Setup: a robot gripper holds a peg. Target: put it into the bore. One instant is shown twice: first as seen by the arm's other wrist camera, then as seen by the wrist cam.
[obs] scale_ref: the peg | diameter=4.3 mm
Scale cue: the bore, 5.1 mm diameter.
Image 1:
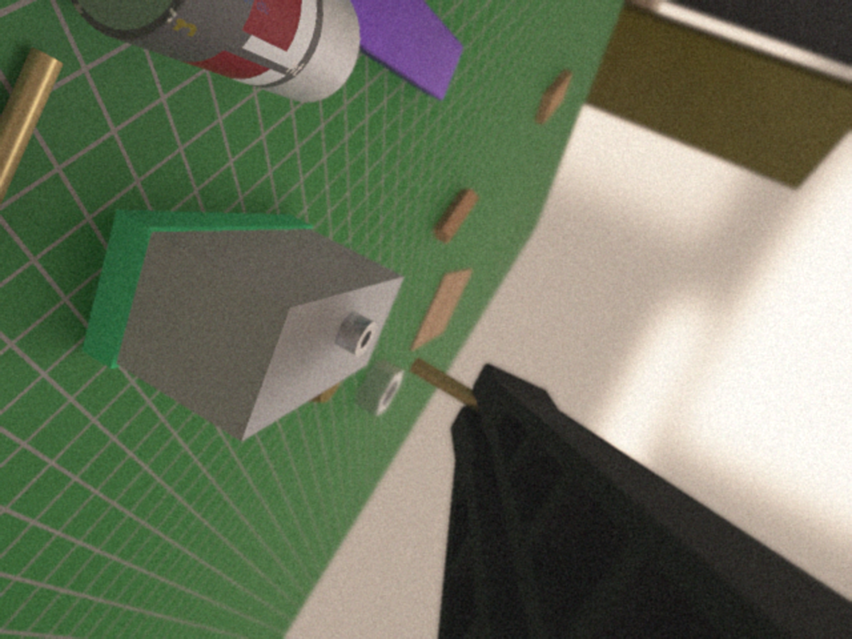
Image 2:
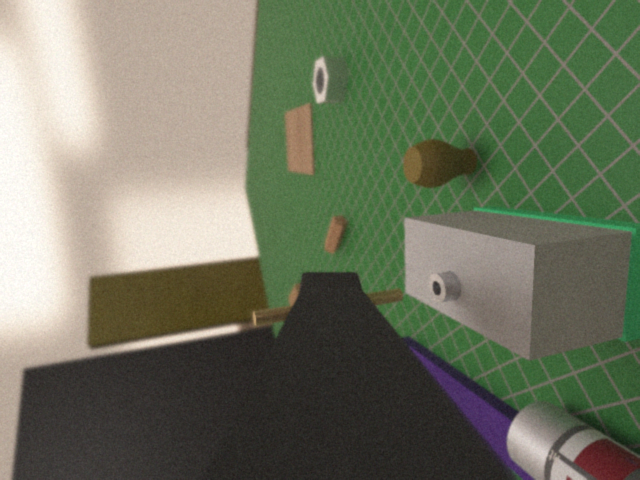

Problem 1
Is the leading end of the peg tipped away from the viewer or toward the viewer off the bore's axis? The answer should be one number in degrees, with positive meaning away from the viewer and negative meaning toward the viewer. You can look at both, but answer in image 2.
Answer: 3
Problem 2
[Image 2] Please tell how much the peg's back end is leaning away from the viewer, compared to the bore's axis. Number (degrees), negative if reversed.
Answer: -3
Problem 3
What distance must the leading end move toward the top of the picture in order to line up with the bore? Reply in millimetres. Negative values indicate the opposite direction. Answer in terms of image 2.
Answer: 0
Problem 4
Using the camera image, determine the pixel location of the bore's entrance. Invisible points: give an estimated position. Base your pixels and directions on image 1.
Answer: [366, 339]
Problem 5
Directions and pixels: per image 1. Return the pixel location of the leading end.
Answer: [414, 364]
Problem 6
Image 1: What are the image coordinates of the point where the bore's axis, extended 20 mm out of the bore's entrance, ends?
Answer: [433, 376]
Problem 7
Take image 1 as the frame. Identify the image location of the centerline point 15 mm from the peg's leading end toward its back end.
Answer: [465, 394]
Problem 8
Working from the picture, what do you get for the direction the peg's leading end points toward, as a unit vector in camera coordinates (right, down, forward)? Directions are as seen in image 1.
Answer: [-0.84, -0.48, 0.24]
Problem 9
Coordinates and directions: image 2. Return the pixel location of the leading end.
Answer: [399, 294]
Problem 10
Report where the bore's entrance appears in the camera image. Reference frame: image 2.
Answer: [436, 288]
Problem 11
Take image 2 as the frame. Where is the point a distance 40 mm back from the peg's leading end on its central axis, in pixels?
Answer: [283, 314]
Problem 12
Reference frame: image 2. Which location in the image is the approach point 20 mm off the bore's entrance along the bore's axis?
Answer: [383, 297]
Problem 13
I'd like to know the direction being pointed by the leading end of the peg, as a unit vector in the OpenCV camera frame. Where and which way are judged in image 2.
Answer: [0.93, -0.09, 0.36]
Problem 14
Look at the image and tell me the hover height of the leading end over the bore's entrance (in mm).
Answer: 14 mm
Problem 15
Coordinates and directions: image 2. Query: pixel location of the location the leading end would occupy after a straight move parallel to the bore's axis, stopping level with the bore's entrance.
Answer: [436, 288]
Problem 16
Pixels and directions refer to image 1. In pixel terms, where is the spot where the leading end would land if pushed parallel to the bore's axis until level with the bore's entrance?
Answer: [366, 338]
